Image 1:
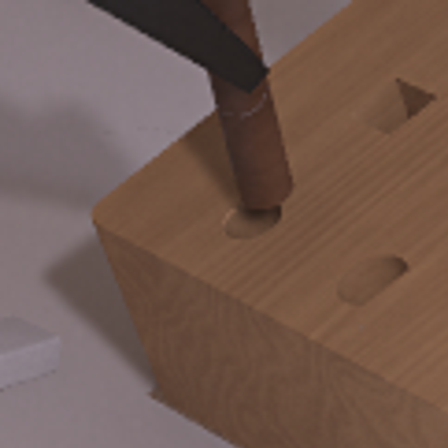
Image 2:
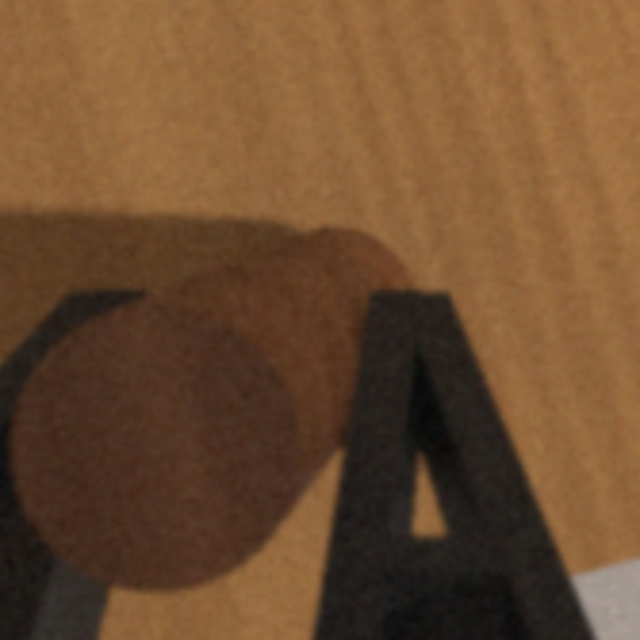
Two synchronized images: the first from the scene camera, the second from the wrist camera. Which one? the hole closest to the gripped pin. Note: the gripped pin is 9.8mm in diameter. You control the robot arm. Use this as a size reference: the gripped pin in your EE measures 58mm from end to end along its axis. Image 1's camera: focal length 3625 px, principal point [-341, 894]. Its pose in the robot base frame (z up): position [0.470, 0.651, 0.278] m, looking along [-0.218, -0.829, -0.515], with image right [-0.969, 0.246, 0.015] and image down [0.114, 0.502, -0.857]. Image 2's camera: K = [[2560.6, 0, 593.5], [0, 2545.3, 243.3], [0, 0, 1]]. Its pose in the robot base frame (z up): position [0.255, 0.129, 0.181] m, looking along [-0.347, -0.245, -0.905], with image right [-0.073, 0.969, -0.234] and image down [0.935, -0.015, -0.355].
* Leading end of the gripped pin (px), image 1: [266, 190]
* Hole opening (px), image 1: [252, 218]
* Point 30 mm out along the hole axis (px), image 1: [203, 86]
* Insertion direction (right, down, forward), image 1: [0.39, 0.64, 0.66]
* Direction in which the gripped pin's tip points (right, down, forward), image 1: [0.31, 0.59, 0.74]
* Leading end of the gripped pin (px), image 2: [332, 313]
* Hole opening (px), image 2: [325, 365]
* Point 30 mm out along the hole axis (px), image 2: [184, 461]
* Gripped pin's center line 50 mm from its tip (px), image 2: [193, 421]
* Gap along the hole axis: 5.3 mm
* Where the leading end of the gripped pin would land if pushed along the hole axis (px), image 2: [352, 301]
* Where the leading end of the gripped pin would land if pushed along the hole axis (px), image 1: [274, 212]

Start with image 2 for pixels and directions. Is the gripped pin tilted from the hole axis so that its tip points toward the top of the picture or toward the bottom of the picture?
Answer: Down

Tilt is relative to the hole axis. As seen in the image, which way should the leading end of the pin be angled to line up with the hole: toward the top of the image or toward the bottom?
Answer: top

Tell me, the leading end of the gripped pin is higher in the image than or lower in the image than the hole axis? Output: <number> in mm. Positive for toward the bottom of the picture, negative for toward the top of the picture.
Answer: -3.8

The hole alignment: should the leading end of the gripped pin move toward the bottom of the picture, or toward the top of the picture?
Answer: Down

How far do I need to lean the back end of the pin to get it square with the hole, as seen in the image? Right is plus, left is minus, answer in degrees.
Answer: -7°

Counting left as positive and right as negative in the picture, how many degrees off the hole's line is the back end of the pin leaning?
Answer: -7°

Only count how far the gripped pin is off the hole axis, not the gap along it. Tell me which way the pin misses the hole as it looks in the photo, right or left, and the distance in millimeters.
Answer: Right, 1.6 millimeters

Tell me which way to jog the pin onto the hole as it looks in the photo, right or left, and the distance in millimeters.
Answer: Left, 1.6 millimeters

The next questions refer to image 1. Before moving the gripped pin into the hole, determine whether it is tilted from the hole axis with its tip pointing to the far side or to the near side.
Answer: Far side

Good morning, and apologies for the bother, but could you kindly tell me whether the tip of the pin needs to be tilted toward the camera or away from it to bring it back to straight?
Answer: Toward
